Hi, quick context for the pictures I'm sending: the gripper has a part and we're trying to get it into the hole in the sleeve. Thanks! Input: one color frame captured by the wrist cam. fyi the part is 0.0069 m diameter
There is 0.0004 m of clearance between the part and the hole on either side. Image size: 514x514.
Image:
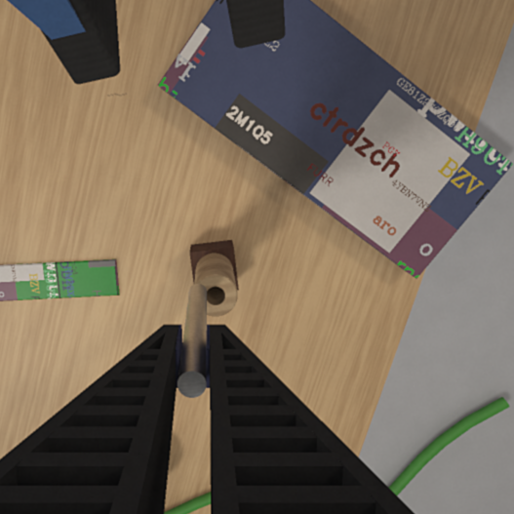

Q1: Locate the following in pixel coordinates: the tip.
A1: [197, 292]
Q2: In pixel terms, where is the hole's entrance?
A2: [215, 295]
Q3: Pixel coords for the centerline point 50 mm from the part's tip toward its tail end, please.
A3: [194, 341]
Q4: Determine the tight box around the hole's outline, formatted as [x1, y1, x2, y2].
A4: [205, 286, 225, 305]
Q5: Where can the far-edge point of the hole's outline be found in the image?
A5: [215, 305]
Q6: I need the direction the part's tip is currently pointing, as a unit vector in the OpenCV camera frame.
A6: [0.00, -0.19, 0.98]
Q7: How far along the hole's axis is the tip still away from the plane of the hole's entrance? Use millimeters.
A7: 1.2 mm
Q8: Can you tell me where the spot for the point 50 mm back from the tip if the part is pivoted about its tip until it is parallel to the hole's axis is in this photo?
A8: [194, 343]
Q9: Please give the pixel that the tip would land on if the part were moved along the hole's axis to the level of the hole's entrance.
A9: [198, 291]
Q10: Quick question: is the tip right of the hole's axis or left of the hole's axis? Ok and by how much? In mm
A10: Left, 6.8 mm
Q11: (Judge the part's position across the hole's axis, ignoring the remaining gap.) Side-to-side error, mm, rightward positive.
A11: -6.8 mm
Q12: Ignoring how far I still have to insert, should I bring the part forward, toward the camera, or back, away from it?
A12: I should bring it back.
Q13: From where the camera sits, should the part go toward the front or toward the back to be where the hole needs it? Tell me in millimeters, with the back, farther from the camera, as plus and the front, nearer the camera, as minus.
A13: +1.8 mm
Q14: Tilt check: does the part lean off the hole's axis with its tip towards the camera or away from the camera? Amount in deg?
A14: Away, 0.4°
